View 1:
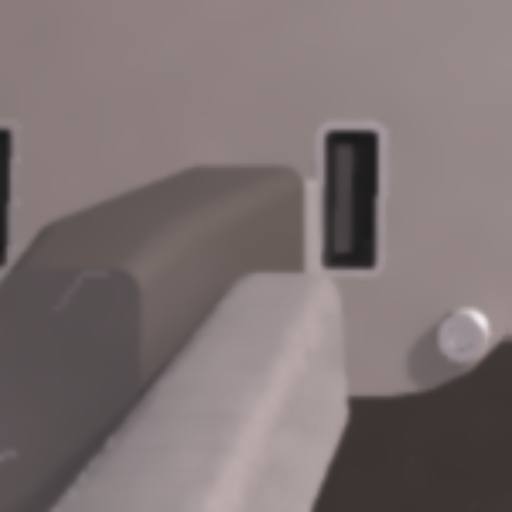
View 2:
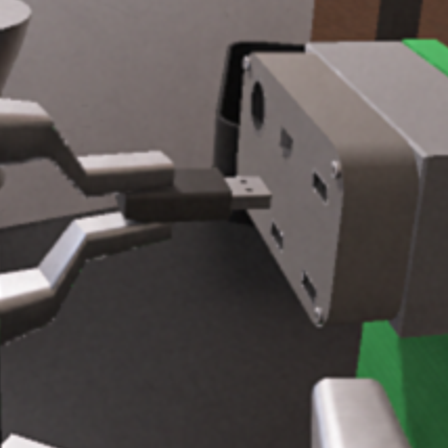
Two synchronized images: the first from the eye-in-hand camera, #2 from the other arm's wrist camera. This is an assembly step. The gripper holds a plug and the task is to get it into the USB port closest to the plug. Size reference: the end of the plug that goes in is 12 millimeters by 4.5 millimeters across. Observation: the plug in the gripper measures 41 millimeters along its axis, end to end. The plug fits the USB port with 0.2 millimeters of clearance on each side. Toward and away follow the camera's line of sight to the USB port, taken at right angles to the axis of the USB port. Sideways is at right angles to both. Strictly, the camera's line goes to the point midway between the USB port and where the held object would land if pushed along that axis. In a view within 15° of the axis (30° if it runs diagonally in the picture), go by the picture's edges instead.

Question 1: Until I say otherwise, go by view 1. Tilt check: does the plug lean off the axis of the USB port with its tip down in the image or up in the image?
Up

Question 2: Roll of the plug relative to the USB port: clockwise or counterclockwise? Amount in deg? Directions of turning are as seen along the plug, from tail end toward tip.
0.4 degrees counterclockwise
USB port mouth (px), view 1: [350, 199]
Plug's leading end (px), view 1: [289, 255]
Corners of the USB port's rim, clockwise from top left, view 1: [324, 130], [379, 130], [376, 270], [321, 269]
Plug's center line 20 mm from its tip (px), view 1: [202, 314]
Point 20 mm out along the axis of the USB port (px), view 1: [278, 235]
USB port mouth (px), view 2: [320, 186]
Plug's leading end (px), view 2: [265, 192]
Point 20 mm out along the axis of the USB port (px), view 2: [253, 190]
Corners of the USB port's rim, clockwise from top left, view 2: [314, 170], [328, 188], [326, 204], [312, 185]
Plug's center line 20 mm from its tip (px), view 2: [195, 194]
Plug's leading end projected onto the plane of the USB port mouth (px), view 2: [322, 189]
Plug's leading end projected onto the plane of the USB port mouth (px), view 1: [350, 222]
